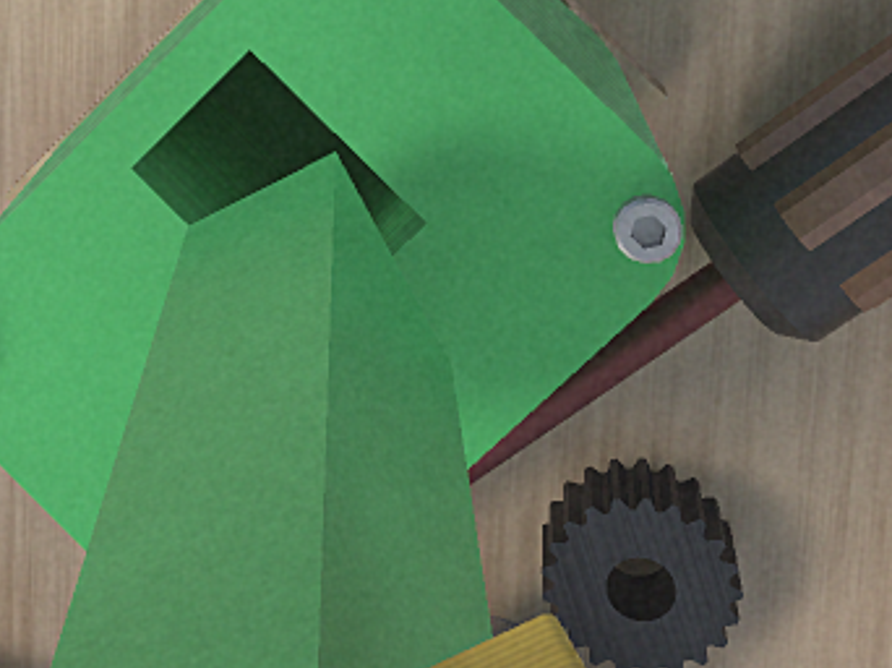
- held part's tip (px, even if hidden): (319, 291)
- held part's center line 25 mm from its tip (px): (314, 387)

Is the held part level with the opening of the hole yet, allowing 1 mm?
no
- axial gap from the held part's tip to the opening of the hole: 9.4 mm
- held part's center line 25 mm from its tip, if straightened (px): (299, 388)
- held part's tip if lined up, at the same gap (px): (268, 221)
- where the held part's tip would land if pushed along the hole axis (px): (325, 262)

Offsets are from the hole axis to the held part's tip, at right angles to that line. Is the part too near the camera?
No

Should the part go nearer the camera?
Yes

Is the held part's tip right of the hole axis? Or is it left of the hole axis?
right

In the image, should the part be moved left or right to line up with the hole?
Left

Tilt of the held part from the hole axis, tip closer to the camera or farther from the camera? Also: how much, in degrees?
1 degree farther

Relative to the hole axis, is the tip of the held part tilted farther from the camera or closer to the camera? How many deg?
1 degree farther

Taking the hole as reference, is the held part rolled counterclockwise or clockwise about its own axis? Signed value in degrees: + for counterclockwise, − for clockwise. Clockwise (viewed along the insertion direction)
-17

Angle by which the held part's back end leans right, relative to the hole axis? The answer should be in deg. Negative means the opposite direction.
+2

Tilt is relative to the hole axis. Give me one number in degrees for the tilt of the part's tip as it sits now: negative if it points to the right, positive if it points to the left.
+2°
